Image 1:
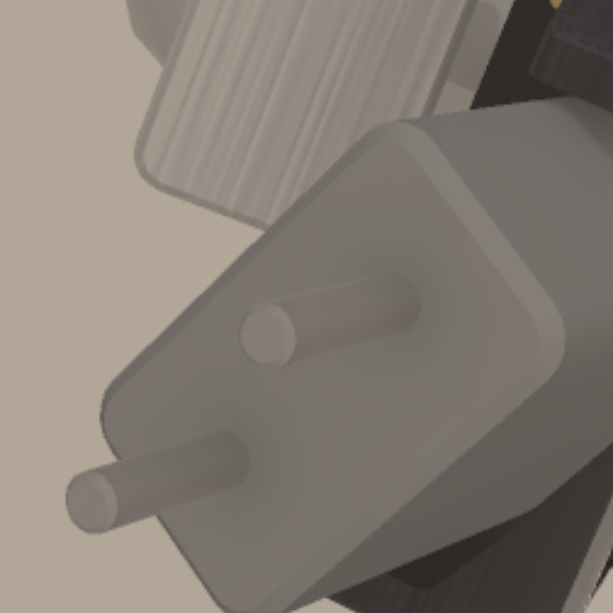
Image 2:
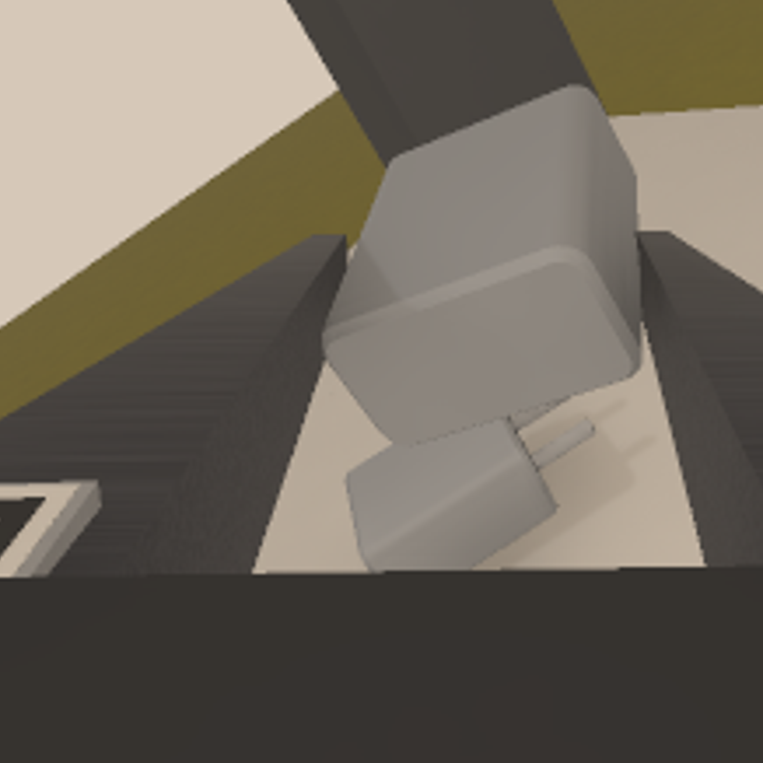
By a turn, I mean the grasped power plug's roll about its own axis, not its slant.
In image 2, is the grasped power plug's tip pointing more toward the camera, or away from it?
Away
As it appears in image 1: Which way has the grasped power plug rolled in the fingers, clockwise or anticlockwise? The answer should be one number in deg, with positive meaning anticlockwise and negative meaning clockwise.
-26
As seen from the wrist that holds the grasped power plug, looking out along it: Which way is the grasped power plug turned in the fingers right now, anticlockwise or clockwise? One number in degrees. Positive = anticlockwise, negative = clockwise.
26
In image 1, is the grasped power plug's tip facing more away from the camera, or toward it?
Toward
